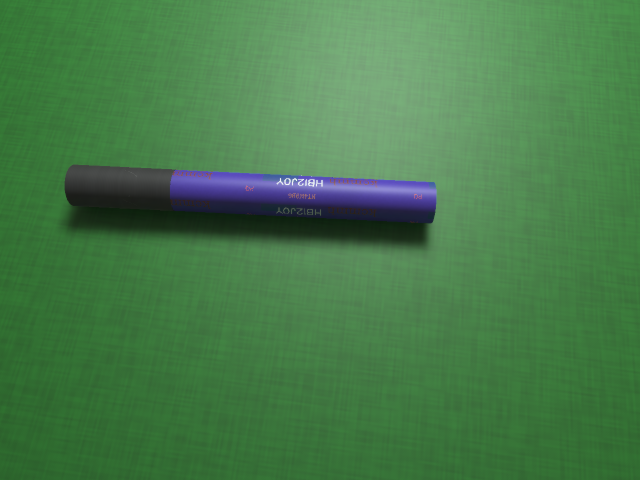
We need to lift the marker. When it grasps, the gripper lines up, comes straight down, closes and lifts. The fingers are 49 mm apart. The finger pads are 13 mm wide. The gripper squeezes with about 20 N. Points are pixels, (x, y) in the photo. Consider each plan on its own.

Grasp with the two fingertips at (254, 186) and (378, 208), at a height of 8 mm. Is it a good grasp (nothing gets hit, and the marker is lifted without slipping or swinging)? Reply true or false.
false

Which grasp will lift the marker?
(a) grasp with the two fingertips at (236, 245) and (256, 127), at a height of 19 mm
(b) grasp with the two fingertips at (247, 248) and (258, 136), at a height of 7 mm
(b)

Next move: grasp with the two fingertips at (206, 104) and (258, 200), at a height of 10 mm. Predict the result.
A finger hits the marker on the way in.

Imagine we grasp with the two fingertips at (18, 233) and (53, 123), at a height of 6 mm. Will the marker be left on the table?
Yes

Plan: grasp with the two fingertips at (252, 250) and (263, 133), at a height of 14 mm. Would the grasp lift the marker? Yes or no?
No

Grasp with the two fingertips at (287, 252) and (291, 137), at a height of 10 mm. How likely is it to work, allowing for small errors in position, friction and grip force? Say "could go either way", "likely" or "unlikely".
could go either way
